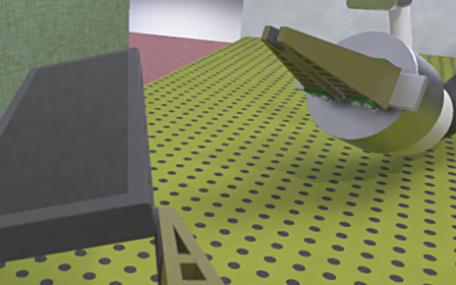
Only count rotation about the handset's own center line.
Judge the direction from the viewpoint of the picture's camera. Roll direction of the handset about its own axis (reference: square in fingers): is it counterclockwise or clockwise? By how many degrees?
12.4° counterclockwise
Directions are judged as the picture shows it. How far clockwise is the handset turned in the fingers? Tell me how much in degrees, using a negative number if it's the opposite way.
-12.4
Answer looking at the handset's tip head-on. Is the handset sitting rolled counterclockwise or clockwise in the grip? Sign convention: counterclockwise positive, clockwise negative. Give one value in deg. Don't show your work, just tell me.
-12.4
